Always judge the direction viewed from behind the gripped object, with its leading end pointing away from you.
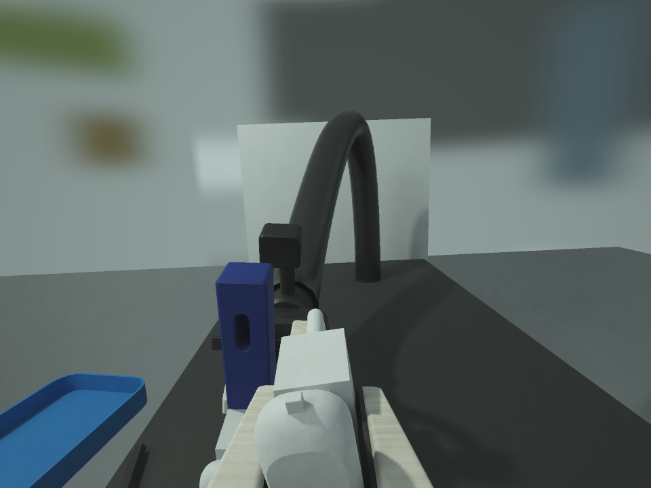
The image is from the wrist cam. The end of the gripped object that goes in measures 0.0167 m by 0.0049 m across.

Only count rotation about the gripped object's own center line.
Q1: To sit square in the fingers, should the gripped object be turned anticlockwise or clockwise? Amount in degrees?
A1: clockwise, 11°
